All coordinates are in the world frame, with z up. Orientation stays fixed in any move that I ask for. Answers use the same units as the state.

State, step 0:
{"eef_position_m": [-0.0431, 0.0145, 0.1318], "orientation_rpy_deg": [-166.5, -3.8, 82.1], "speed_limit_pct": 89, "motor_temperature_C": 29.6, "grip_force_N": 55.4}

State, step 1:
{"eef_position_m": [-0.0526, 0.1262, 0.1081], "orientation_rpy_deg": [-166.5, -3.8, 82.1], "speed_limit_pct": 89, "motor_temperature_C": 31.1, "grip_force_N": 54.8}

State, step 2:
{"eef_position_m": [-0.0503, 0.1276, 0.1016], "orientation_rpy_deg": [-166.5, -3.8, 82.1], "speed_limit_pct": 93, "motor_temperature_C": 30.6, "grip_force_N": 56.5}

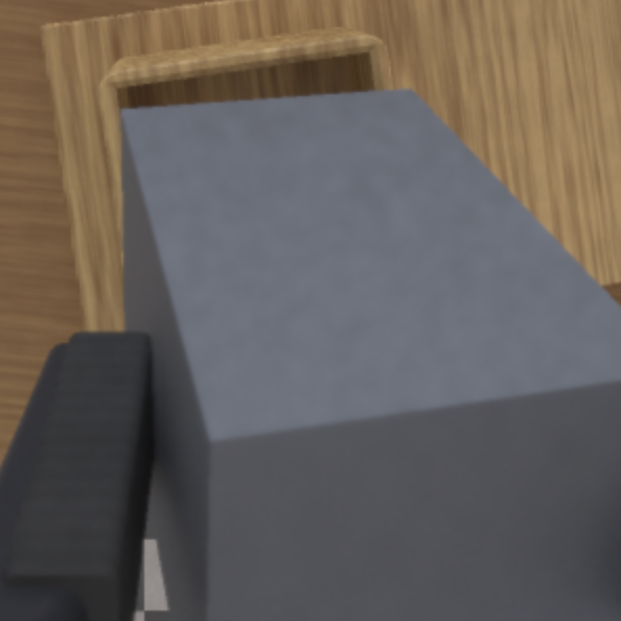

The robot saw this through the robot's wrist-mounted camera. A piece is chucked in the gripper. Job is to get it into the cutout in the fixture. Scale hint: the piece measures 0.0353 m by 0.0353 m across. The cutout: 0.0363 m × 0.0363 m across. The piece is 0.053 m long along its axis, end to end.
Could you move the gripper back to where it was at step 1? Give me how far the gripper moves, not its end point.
[-0.0023, -0.0014, 0.0065]

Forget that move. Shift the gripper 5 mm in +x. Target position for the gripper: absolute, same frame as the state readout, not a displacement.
[-0.0453, 0.1276, 0.1016]

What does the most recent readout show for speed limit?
93%
